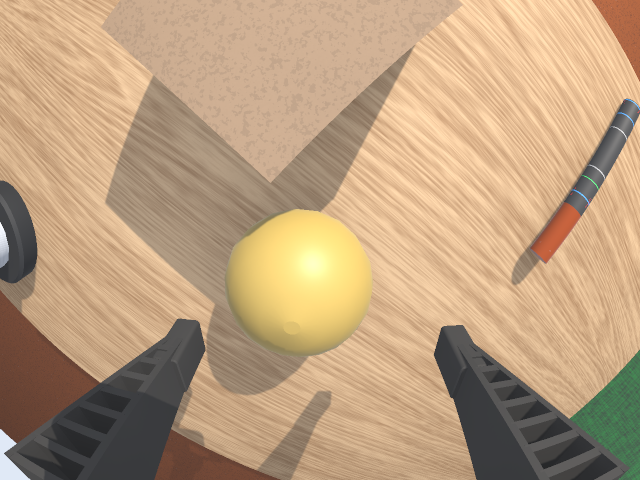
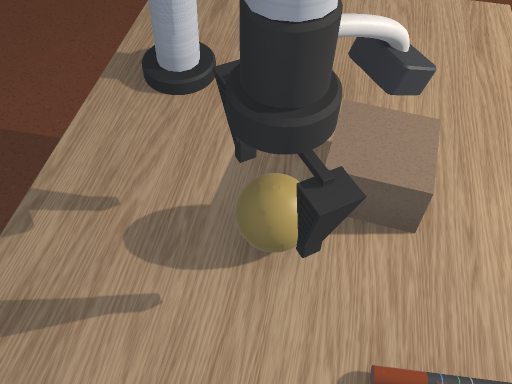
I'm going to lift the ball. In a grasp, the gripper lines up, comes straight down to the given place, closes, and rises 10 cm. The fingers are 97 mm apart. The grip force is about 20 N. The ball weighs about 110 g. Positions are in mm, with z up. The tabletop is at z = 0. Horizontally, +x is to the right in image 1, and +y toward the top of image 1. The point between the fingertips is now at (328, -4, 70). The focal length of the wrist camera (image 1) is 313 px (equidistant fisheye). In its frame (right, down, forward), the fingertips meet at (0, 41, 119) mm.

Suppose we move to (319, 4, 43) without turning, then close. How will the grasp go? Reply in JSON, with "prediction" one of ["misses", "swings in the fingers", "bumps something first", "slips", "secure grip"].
{"prediction": "secure grip"}

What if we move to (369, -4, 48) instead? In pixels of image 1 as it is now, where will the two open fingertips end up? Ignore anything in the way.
(303, 310) and (496, 307)

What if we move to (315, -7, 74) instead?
(173, 344) and (407, 355)

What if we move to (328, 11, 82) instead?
(186, 324) and (453, 331)

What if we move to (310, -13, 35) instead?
(196, 306) and (380, 313)

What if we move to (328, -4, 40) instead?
(222, 297) and (418, 302)

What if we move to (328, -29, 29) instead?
(234, 325) and (407, 329)

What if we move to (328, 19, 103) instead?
(155, 342) and (482, 350)

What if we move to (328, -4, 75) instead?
(199, 342) and (440, 348)
